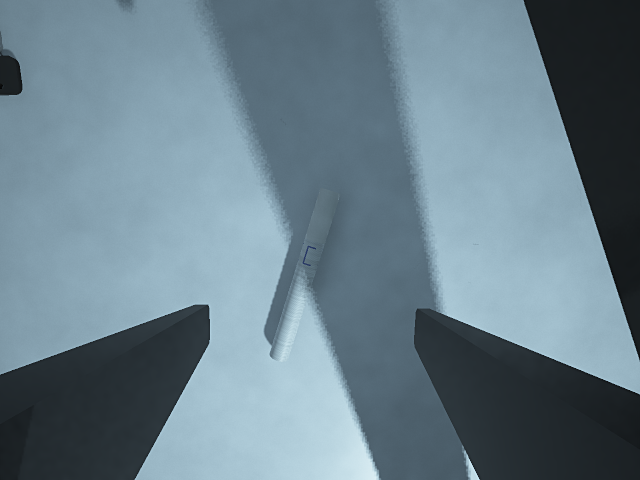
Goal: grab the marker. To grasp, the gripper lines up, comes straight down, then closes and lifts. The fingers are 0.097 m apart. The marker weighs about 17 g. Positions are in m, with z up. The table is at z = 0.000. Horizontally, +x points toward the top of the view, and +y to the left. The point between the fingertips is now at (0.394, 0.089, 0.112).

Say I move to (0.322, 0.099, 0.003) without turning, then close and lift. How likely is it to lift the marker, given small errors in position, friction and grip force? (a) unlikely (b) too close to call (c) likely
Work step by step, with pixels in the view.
Open fingertips: (244, 354) and (360, 356)
Their height above the table: 0.003 m
Way in: clear.
The fingers overlap it by 0.013 m from their tips.
Width at the pads: 0.017 m
Once gripped, the pads press on it head-on.
Weight: about 17 g
Center of mass: (304, 275), 0.068 m horizontally from the middle of where it's gripped
The pads can hold that.
Answer: c

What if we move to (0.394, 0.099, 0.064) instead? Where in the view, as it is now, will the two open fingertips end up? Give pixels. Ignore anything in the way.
(219, 293) and (375, 296)

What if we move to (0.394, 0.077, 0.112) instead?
(236, 322) and (440, 326)

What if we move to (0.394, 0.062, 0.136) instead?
(260, 345) and (501, 349)

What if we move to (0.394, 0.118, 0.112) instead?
(149, 323) and (355, 326)

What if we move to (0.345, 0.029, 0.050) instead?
(330, 355) and (472, 357)

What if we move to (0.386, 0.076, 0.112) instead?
(238, 338) and (441, 342)

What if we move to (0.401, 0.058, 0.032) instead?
(290, 270) and (425, 272)
